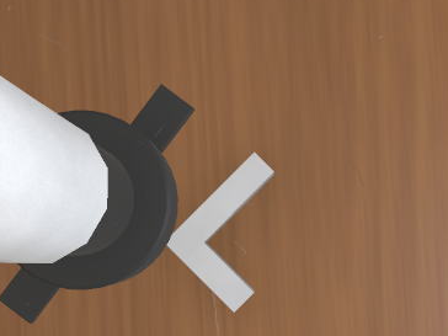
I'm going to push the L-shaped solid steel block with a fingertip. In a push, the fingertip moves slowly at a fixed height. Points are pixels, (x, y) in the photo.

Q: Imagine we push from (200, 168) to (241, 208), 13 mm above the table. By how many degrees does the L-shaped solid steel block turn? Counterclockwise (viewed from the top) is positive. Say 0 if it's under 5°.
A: -20
